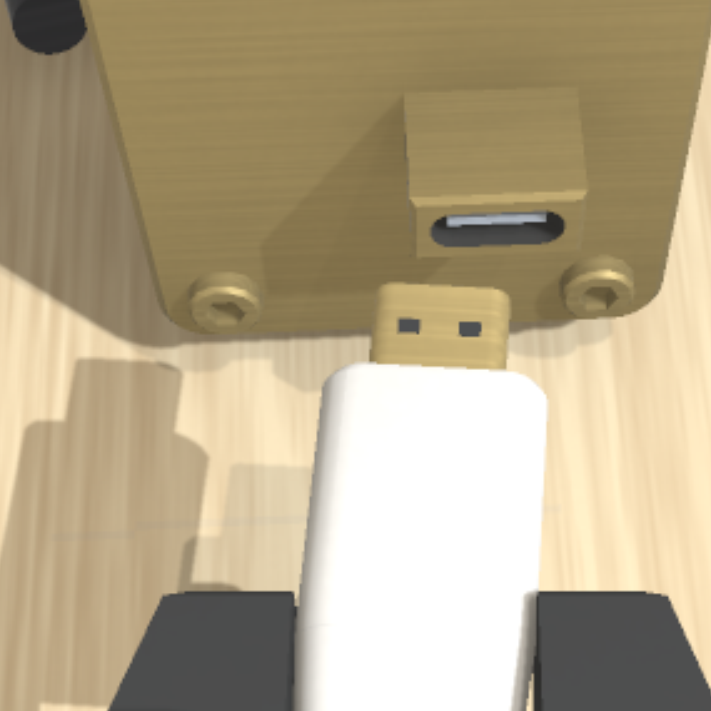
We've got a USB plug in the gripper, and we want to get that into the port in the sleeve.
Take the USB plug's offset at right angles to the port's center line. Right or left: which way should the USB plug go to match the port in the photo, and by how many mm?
Right, 4 mm
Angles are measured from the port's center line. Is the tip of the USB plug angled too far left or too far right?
Too far right
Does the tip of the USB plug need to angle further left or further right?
Further left
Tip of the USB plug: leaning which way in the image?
Right
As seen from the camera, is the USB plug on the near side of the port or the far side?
near
